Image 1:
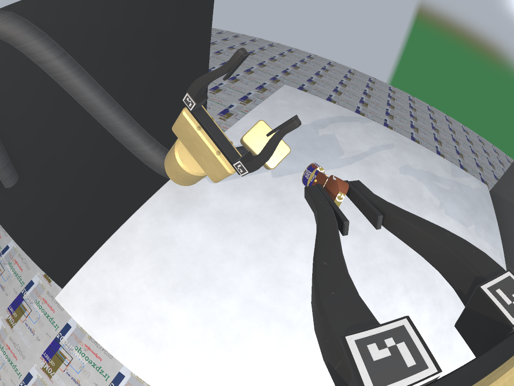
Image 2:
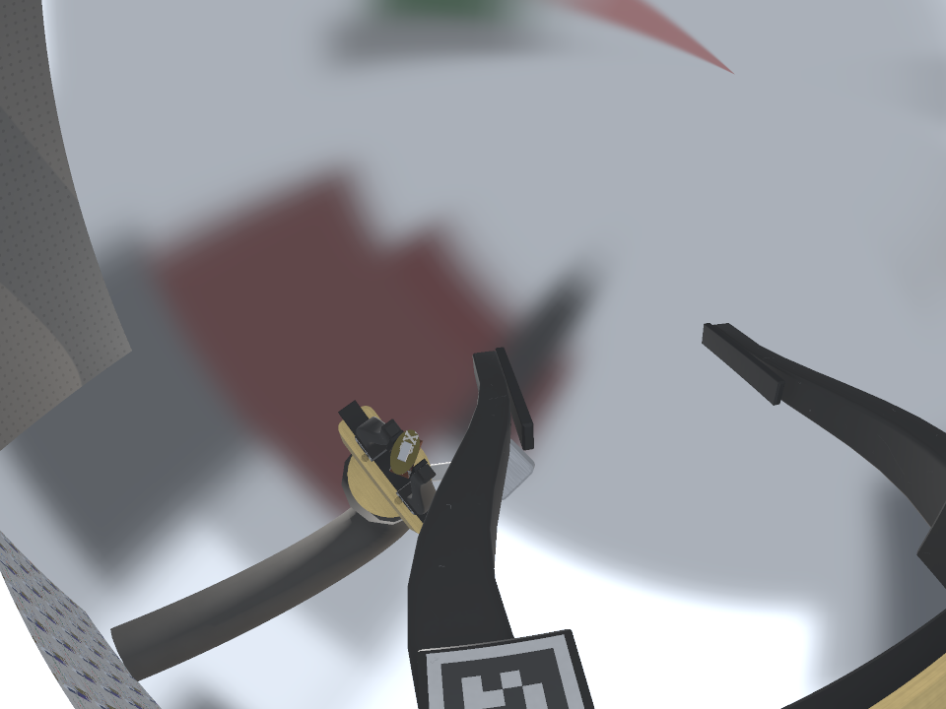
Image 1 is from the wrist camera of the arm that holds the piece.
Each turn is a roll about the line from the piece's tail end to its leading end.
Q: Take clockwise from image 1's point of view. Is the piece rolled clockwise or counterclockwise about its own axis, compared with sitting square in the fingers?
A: clockwise

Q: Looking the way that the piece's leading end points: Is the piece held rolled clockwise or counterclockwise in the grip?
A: clockwise

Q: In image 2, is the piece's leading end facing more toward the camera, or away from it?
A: toward
